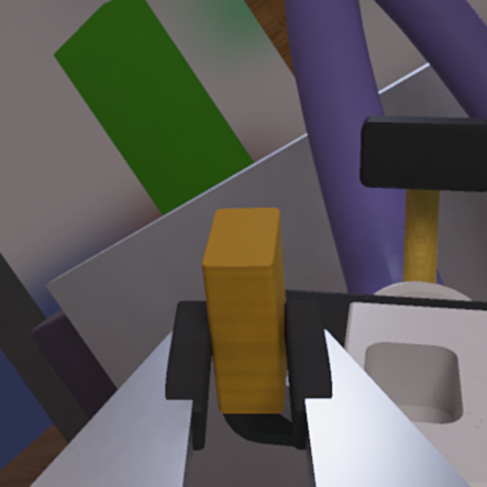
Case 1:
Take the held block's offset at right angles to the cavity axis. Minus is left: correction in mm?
30 mm
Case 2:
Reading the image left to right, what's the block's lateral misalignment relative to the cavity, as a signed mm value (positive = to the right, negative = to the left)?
-30 mm
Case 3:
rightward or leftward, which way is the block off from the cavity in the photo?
leftward
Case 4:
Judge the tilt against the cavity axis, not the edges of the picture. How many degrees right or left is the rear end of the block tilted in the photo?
2° left.
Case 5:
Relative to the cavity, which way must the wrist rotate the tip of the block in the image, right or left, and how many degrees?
Left, 2 degrees
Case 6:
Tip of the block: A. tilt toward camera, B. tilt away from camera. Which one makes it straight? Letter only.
A
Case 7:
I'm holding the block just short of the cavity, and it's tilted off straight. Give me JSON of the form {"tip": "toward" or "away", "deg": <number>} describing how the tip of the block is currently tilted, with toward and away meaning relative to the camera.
{"tip": "away", "deg": 6}
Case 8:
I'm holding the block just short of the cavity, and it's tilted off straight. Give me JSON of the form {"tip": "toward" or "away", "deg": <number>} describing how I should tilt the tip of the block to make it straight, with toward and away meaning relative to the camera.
{"tip": "toward", "deg": 6}
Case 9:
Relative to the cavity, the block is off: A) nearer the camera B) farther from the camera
A
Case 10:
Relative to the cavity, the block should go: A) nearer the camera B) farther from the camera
B
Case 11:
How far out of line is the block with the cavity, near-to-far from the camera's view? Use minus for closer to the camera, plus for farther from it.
-5 mm
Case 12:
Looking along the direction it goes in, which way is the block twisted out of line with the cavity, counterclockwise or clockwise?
It's twisted 4° counterclockwise out of line.
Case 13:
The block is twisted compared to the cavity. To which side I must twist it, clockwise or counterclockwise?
Clockwise
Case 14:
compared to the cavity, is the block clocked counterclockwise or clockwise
counterclockwise
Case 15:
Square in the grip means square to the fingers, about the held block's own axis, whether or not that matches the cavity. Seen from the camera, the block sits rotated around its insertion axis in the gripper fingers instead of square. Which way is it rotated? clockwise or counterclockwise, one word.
clockwise
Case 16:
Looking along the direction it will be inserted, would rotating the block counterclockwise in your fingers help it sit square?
Yes
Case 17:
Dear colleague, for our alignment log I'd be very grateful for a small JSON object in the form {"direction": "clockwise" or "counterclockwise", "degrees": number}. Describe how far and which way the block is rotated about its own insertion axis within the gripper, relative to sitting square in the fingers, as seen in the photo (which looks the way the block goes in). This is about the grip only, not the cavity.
{"direction": "clockwise", "degrees": 5}
